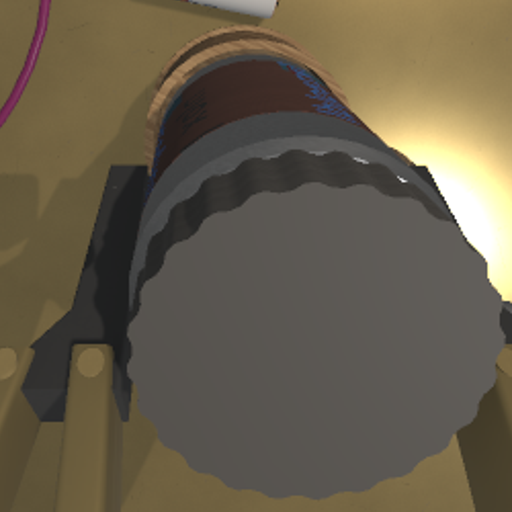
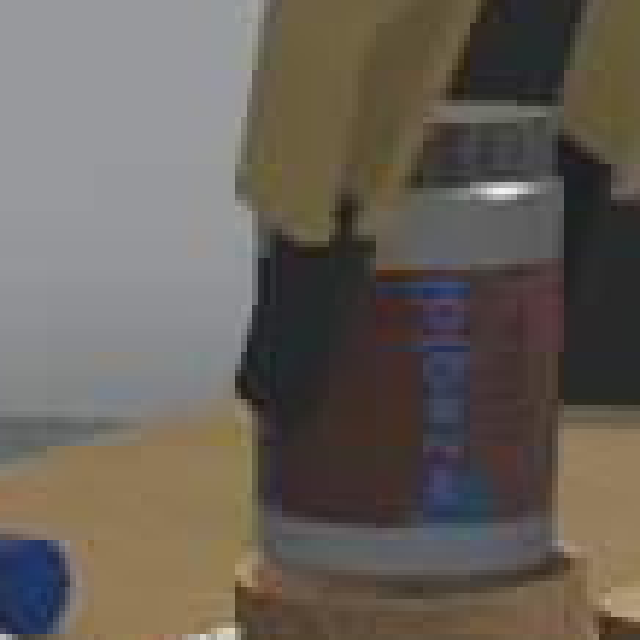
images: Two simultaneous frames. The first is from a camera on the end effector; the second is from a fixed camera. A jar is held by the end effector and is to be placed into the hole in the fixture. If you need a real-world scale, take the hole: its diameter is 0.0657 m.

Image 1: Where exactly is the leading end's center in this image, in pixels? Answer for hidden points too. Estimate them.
[250, 142]
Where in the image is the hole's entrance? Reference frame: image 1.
[249, 144]
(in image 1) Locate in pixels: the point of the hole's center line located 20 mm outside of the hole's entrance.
[255, 166]
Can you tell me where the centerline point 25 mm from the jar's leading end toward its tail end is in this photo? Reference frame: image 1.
[260, 175]
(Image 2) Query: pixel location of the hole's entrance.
[409, 565]
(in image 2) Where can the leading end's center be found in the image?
[403, 552]
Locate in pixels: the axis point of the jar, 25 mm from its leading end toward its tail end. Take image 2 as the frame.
[404, 431]
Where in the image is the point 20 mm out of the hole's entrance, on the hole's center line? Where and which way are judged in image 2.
[406, 469]
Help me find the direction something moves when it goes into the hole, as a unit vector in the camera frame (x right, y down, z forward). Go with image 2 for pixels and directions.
[0.05, 0.98, 0.20]
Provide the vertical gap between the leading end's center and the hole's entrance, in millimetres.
2.6 mm
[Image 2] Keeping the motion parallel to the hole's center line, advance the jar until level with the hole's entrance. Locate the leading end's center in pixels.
[403, 564]
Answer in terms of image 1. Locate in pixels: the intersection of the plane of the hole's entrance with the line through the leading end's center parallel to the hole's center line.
[249, 140]
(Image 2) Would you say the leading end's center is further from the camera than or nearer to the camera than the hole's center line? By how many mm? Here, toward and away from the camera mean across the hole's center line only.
further, 1.2 mm
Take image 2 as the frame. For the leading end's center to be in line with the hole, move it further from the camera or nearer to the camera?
nearer
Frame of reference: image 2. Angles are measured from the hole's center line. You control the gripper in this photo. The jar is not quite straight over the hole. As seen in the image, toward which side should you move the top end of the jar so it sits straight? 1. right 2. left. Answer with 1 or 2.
2
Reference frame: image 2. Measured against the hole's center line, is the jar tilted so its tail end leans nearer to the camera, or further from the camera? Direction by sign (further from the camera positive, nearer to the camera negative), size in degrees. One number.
-1.1
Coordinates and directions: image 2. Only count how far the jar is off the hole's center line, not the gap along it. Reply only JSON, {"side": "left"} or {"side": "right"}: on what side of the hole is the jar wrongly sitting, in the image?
{"side": "left"}
